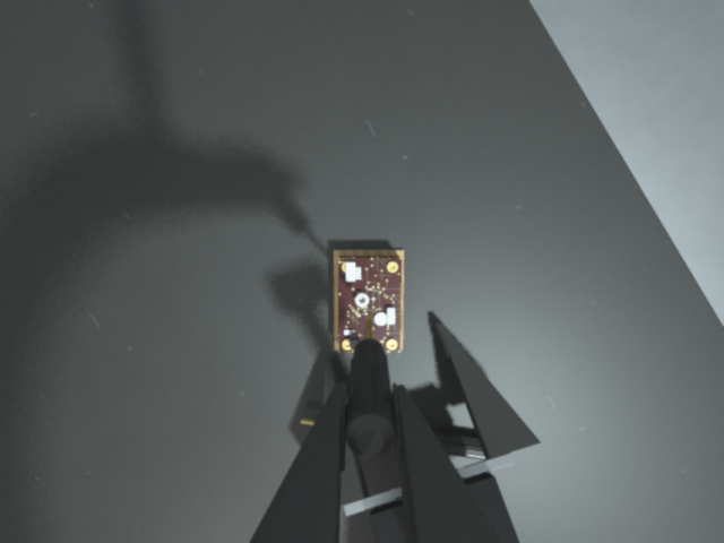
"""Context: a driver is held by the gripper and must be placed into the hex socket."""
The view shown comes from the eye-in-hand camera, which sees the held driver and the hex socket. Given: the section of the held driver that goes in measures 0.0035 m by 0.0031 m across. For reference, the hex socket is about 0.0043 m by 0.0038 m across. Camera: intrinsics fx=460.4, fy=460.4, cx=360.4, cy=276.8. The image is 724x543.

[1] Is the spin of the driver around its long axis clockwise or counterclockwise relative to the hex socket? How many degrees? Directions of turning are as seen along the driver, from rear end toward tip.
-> Can't tell exactly from this view: probably between 20 degrees clockwise and 25 degrees counterclockwise. I'd look again from closer, or from another side.
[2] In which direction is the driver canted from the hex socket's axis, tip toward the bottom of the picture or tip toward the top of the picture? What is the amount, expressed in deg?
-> 3 degrees up
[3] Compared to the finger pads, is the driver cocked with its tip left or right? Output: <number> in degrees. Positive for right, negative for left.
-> 2
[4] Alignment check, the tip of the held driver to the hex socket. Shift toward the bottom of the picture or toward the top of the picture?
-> up
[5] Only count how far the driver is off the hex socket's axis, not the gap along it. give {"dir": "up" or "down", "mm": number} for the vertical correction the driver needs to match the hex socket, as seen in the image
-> {"dir": "up", "mm": 5.3}
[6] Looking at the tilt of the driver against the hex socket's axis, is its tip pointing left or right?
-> right
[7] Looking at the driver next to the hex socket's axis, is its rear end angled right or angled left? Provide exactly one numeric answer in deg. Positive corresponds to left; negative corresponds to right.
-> 2
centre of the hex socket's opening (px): (362, 300)
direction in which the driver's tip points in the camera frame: [0.01, -0.17, 0.99]
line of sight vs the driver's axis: 15 degrees
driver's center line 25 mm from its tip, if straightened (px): (370, 327)
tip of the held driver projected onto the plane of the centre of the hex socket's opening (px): (367, 309)
